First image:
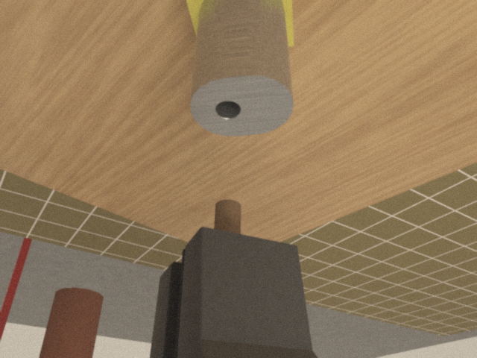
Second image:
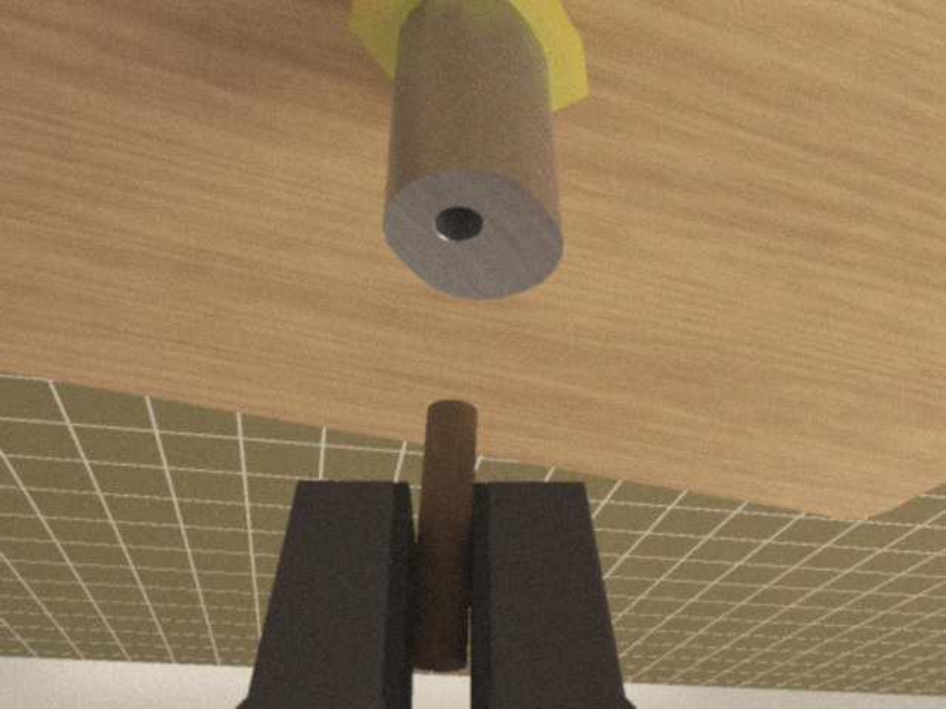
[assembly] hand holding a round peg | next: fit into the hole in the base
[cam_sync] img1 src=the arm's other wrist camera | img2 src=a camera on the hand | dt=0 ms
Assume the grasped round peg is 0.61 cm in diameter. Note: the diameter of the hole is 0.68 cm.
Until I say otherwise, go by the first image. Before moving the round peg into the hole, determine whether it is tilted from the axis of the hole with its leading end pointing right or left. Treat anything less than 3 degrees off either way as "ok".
ok

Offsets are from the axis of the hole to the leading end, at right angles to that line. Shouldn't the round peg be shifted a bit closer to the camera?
Yes

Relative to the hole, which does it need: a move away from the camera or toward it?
toward

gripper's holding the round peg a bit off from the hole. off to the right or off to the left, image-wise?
to the right

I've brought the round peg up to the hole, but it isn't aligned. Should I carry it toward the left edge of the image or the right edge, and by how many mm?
The left edge, 1 mm
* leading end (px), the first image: [228, 205]
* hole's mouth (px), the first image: [228, 110]
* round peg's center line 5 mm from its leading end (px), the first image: [227, 225]
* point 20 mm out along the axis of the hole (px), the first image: [226, 170]
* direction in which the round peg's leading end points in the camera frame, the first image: [0.02, -0.85, 0.53]
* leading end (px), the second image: [452, 412]
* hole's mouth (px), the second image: [459, 225]
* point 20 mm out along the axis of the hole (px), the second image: [457, 342]
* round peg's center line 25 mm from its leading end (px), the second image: [439, 623]
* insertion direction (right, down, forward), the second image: [0.00, -0.83, 0.56]
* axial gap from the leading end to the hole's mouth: 30 mm
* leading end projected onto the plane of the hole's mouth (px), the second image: [454, 229]
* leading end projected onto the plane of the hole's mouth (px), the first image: [230, 112]
